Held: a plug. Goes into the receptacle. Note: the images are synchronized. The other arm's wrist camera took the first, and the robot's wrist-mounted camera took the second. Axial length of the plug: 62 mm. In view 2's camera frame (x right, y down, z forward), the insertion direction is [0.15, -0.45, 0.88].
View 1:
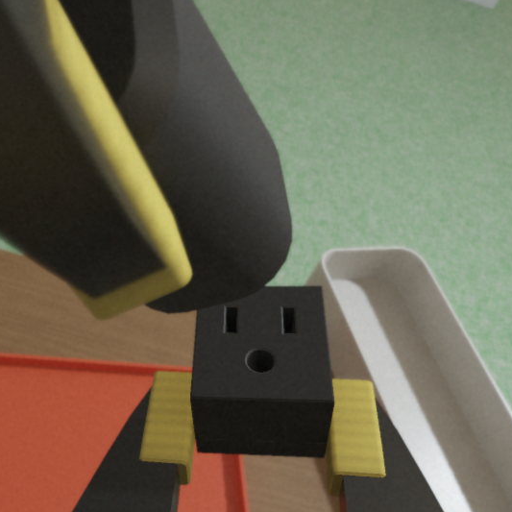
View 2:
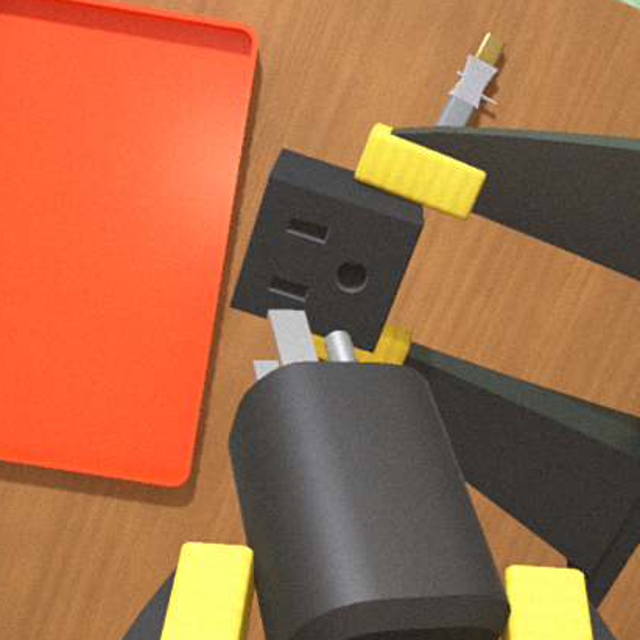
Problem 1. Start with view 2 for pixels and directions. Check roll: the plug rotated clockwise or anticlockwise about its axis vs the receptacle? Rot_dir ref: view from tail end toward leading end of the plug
Anticlockwise

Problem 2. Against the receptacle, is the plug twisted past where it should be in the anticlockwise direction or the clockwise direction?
anticlockwise

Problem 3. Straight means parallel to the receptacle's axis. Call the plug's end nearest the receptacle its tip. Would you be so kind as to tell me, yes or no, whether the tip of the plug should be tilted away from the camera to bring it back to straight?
Yes

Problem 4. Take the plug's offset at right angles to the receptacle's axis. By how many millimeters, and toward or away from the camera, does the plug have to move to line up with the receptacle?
4 mm toward the camera.

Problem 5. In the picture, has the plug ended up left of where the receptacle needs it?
Yes

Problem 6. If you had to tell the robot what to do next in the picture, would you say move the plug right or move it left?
I'd say move it right.

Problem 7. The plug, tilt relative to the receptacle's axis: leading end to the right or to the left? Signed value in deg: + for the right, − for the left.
-21

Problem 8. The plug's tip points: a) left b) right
a
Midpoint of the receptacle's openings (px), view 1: x=260, y=337
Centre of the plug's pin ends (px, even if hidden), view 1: x=238, y=252
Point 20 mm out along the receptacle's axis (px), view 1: x=261, y=274
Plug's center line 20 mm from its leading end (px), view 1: x=196, y=209
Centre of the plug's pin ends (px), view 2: x=304, y=337
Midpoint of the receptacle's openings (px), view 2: x=323, y=267
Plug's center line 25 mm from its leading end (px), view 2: x=336, y=451
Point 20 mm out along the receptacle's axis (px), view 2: x=315, y=303
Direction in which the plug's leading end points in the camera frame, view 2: [-0.16, -0.77, 0.62]
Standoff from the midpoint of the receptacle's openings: 26 mm
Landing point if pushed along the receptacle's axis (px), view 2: x=315, y=287
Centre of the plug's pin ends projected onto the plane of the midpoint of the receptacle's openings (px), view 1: x=239, y=336

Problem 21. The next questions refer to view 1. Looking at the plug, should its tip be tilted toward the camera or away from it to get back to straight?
toward

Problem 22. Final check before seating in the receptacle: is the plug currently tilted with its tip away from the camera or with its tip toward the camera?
It is tilted with its tip 24° away from the camera.
